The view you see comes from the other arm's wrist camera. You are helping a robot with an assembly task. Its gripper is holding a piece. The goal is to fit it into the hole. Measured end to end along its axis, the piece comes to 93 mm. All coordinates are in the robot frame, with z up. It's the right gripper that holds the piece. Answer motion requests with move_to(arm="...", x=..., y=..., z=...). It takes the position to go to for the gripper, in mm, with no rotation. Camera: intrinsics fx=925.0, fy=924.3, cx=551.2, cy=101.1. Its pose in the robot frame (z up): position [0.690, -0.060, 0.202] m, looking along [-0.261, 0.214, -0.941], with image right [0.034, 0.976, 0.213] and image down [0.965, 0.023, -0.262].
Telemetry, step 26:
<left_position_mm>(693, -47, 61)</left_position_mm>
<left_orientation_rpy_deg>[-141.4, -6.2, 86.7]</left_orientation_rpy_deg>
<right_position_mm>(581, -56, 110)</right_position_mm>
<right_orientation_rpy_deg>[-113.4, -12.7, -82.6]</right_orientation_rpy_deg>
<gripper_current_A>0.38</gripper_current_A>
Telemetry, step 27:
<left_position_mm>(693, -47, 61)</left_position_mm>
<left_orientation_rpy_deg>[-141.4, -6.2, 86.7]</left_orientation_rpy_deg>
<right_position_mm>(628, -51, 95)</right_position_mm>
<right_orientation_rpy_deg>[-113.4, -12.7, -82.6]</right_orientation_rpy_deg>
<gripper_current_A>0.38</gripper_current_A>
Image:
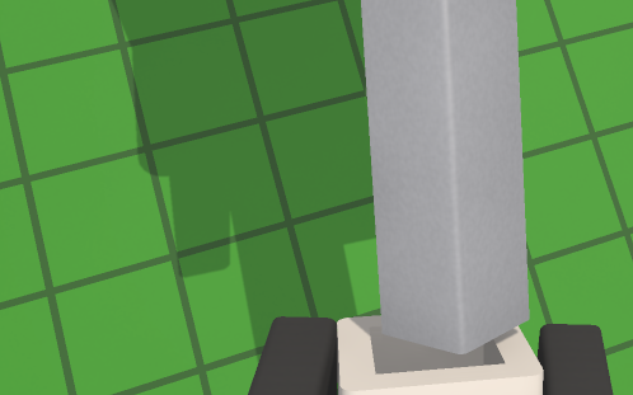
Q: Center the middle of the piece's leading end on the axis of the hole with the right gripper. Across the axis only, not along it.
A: move_to(arm="right", x=628, y=-54, z=95)
